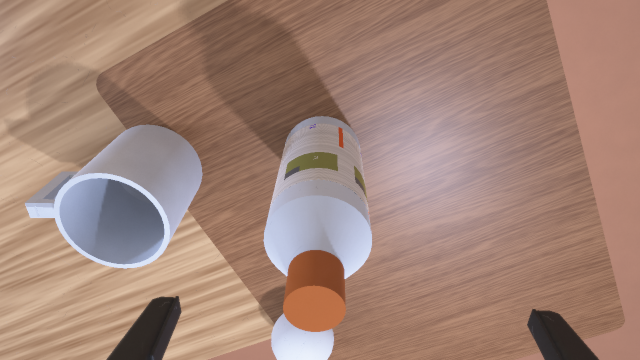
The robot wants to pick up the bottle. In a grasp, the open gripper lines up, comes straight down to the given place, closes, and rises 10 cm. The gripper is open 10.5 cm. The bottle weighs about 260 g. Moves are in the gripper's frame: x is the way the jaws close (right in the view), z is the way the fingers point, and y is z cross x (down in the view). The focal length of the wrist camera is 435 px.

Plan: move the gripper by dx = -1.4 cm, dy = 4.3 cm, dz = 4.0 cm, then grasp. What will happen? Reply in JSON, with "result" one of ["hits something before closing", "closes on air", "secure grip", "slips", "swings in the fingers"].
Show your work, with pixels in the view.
Open fingertips: (189, 310) and (434, 318)
Their height above the table: 17.3 cm
Way in: clear.
Between the pads: nothing. They close 0.6 cm short of it.
Answer: {"result": "closes on air"}
